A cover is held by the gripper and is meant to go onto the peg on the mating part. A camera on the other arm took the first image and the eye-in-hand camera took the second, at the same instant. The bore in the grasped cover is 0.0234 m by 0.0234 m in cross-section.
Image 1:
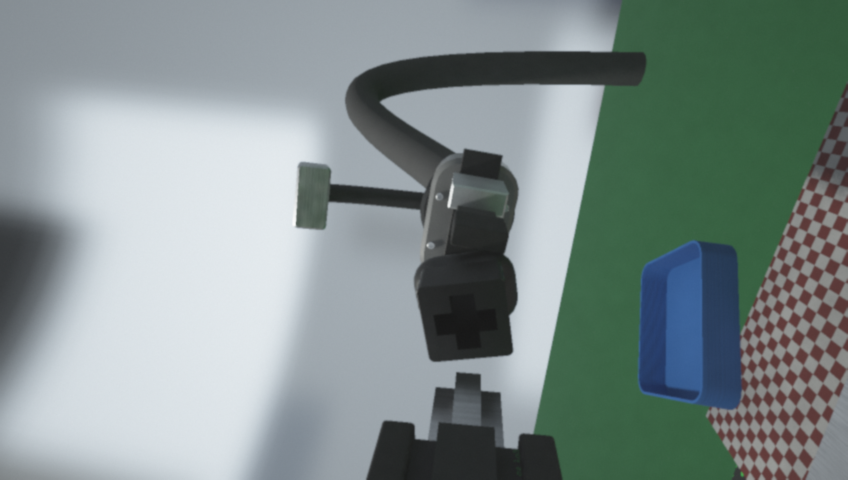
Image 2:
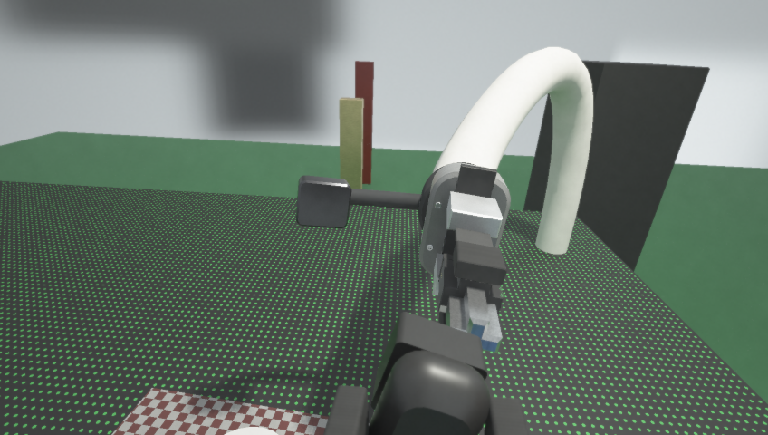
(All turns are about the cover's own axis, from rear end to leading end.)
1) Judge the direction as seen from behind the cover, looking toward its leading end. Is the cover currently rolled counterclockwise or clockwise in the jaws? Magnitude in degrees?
clockwise, 19°
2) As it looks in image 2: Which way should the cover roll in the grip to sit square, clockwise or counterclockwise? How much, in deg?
counterclockwise, 19°
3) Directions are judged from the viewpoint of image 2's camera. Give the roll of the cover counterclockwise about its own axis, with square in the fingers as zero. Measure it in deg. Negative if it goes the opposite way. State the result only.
-19
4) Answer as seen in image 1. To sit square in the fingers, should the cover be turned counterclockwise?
no
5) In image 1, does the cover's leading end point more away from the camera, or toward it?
toward
